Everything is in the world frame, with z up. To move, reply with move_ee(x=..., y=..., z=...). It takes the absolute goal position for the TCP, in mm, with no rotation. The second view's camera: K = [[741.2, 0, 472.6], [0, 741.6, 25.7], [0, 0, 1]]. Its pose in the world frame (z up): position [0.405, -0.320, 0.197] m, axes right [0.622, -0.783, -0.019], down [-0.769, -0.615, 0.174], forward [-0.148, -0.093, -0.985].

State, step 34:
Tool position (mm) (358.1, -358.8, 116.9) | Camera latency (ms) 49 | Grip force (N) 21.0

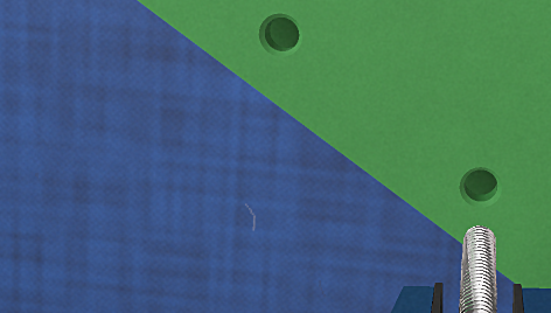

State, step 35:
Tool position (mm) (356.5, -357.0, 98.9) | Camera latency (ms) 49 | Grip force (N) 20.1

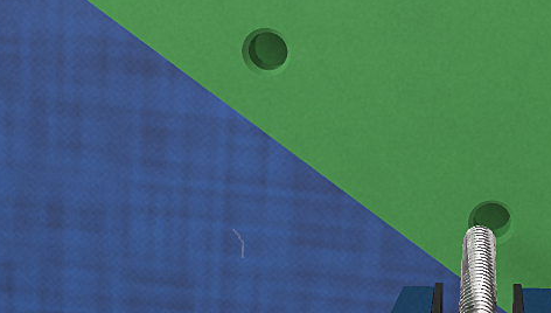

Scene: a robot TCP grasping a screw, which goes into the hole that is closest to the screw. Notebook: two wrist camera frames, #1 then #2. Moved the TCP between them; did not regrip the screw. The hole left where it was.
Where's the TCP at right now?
(356.5, -357.0, 98.9)
